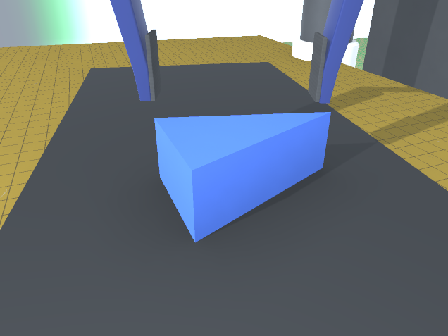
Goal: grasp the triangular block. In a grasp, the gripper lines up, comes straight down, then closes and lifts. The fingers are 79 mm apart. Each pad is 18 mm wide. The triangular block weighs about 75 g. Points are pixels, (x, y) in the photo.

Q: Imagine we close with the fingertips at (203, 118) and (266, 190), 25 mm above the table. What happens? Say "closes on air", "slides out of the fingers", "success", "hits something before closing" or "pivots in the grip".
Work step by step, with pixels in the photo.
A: Way in: clear.
The fingers overlap it by 10 mm from their tips.
Width at the pads: 43 mm
Once gripped, the pads press on it about 20° from head-on.
Weight: about 75 g
Center of mass: (231, 161), 1 mm horizontally from the middle of where it's gripped
The pads can hold that.
Answer: success
